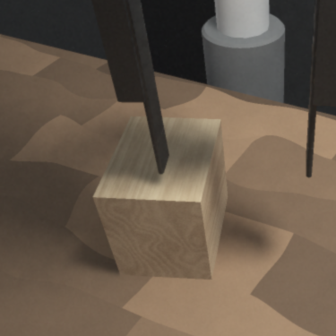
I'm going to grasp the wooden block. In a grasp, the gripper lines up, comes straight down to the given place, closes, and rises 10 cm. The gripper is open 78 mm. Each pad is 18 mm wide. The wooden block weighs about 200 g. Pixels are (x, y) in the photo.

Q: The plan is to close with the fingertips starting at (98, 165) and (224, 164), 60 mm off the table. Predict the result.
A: It's held firmly, and lifts cleanly.
